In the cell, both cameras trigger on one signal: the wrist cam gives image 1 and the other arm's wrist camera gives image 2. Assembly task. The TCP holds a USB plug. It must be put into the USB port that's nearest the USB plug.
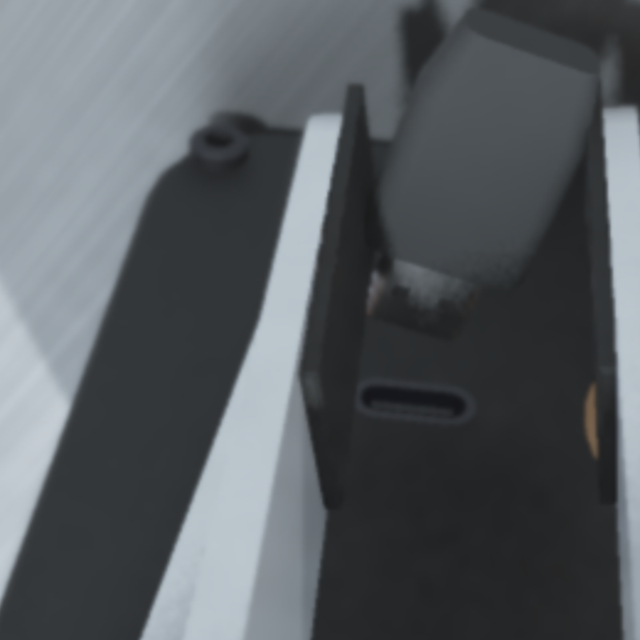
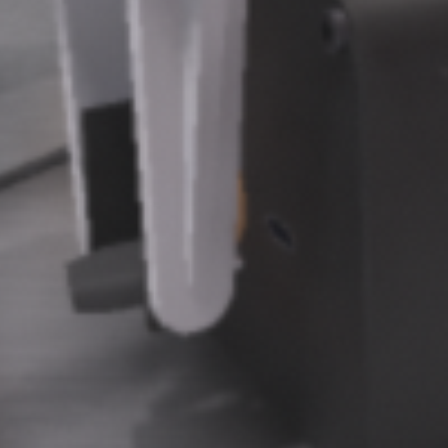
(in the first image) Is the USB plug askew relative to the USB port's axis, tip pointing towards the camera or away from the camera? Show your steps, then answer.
If it were straight, the USB plug would be seen about 49° from end-on
It's seen about 55° from end-on
Its rear end leans 55 - 49 = 6° away from the camera, so its tip points towards the camera
=> towards

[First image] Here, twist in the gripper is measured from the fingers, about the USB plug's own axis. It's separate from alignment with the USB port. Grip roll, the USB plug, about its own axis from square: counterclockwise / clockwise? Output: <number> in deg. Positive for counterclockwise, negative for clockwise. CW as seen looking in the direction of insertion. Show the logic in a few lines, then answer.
Across its tip, its midline runs from [360, 306] to [458, 336]
Square in the fingers, that would run from [360, 305] to [458, 338]
So it's rolled about 2° counterclockwise
=> 2

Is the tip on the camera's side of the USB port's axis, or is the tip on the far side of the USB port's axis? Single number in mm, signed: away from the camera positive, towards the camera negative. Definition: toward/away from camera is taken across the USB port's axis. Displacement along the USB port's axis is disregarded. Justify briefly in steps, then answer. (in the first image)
The first image: tip at [409, 321], USB port at [413, 401]
The second image: tip at [237, 250], USB port at [281, 232]
Let g be the gap along the axis, d the offset away from the first image's camera, and s the offset to the right in the first image
s ≈ -1.2 mm
In the first image it looks 6.1 mm out along the axis: 0.71 g + 0.7 d = 6.1
In the second image it looks 1.0 mm across the axis (down is positive): 0.88 d - 0.48 s = 1.0
Solving: g = 8.1 mm, d = 0.5 mm
=> 0.5

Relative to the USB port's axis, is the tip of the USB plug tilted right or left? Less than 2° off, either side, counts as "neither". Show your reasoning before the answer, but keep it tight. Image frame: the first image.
Tip at [409, 321]
20 mm back along its center line: [502, 112]
If it were straight, that would be at [438, 111]
The difference has a component of 64.1 px right
At about 13.9 px/mm, that's 64.1 / 13.9 = 4.6 mm
Its rear end leans asin(4.6 / 20) = 13° that way, so its tip points left
=> left

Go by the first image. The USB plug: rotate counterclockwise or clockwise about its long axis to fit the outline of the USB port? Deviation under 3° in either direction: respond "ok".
ok
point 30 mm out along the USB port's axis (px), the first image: [457, 94]
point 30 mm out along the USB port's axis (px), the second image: [98, 278]
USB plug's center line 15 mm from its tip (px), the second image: [141, 272]
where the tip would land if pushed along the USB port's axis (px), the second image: [285, 238]
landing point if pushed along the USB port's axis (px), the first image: [399, 395]

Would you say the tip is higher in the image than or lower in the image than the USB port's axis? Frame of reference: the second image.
lower
